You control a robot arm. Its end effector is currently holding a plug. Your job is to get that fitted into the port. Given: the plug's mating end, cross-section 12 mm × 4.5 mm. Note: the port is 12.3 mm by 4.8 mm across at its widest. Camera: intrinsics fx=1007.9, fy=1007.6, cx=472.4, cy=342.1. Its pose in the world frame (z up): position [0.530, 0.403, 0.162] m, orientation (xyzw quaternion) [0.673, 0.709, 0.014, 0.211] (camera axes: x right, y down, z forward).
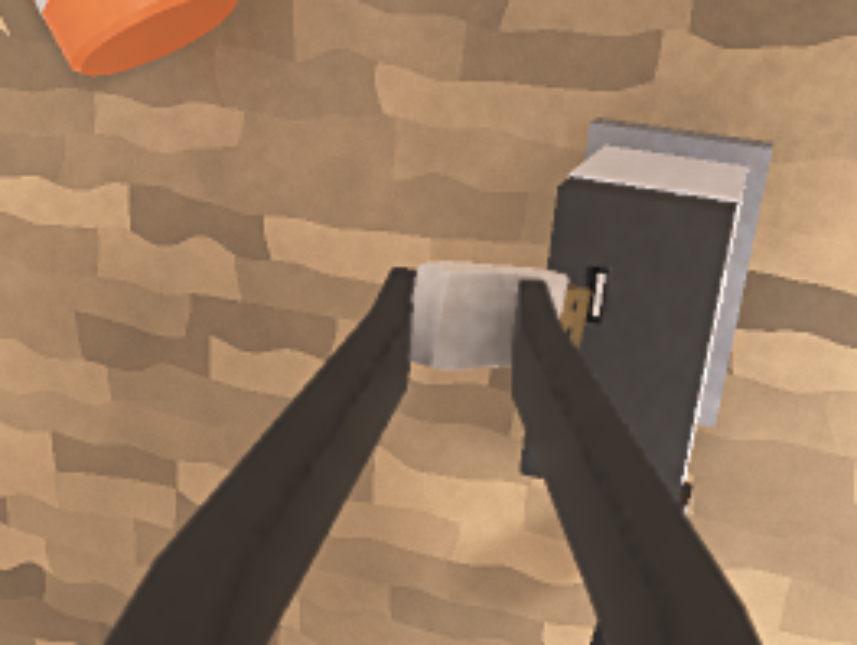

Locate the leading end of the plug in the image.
(576, 316)

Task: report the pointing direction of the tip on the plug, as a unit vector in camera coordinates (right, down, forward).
[0.59, -0.02, 0.81]

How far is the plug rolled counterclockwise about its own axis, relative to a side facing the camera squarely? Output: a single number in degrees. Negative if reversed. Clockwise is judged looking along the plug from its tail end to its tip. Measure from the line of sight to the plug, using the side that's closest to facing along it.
-13

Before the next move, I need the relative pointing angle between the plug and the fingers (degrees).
43

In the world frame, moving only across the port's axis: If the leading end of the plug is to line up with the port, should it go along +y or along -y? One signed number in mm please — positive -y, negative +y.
-1.3

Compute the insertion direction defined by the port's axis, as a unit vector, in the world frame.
[0.00, 0.00, -1.00]

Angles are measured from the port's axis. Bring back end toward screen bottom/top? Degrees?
Toward screen bottom, 14°

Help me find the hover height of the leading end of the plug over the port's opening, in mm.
12.2

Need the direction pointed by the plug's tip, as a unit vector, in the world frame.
[0.24, 0.35, -0.91]

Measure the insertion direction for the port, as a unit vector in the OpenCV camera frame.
[0.28, -0.30, 0.91]

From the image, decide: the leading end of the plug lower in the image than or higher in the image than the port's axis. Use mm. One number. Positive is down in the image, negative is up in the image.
+1.3

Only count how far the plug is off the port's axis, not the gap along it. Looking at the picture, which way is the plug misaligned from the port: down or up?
Down

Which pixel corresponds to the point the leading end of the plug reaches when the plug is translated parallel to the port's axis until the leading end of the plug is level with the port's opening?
(587, 300)

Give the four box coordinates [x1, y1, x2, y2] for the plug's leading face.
[561, 285, 592, 348]

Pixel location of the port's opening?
(593, 295)
